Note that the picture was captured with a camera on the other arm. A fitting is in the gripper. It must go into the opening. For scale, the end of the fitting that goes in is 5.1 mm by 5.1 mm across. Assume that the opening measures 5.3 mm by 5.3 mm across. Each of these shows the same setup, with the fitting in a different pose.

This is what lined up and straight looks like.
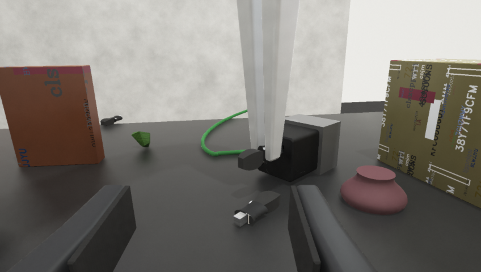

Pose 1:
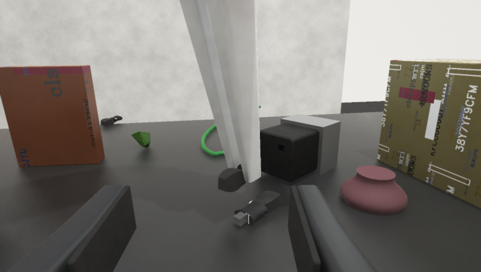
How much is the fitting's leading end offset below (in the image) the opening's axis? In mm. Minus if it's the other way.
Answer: 6.6
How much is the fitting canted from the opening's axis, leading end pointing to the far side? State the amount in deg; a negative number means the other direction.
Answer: 11.2
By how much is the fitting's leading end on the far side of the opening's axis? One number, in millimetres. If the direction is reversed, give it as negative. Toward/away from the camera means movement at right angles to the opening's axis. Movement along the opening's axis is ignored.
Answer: 3.4
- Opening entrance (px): [281, 148]
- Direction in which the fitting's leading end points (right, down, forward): [0.58, -0.18, 0.79]
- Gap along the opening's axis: 25.1 mm

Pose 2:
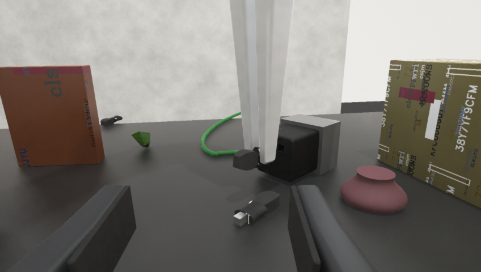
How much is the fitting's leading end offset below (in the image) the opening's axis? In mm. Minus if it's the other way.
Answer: 1.6
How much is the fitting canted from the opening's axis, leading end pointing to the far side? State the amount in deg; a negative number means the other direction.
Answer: 7.7
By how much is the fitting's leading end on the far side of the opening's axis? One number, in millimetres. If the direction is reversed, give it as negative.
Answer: 0.9
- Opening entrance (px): [281, 148]
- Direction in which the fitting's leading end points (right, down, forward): [0.66, -0.09, 0.74]
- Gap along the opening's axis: 8.8 mm

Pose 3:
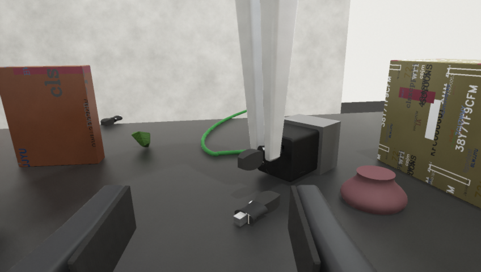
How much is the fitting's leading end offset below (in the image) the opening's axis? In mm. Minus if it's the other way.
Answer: -0.1
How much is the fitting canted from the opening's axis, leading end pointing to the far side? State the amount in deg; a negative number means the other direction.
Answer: 0.1
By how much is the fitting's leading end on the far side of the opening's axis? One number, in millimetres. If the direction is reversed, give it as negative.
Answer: 0.0
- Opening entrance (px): [281, 148]
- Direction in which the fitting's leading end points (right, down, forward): [0.72, -0.21, 0.66]
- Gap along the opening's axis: 2.1 mm

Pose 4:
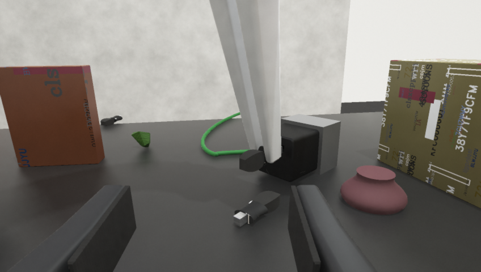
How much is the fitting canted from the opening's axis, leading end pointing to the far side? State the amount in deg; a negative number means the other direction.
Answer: 3.2
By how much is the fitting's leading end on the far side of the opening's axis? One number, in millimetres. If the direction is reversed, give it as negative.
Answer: -3.6
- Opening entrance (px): [281, 148]
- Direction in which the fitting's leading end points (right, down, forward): [0.68, -0.23, 0.70]
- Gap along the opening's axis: 5.7 mm

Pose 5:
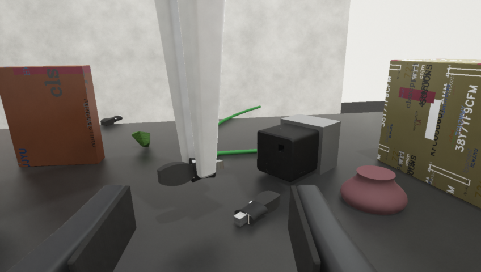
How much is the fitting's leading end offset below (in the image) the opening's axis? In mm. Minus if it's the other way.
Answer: -3.4
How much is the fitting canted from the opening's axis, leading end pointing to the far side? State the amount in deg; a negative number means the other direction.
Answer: -7.4
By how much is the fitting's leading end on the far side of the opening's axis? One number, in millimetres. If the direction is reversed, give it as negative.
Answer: 1.2
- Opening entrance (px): [281, 148]
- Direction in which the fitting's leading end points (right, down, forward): [0.83, -0.13, 0.55]
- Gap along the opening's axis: 54.5 mm

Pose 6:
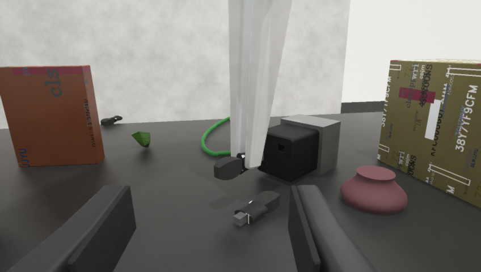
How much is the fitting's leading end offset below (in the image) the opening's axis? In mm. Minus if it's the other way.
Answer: 0.1
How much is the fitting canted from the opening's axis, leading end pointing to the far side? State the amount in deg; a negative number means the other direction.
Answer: 0.0
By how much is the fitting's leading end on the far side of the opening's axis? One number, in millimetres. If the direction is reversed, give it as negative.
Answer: 0.0
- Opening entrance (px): [281, 148]
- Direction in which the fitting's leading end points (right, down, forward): [0.72, -0.22, 0.66]
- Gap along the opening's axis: 21.7 mm

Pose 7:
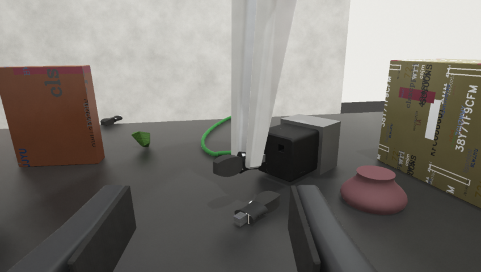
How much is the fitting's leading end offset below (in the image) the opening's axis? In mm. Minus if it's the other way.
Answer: 1.5
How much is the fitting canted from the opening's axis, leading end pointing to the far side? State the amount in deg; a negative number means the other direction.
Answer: -1.4
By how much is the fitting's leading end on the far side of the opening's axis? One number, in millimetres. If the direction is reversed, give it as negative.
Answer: -1.3
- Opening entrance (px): [281, 148]
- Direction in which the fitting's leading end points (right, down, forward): [0.76, -0.13, 0.63]
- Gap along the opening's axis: 22.0 mm
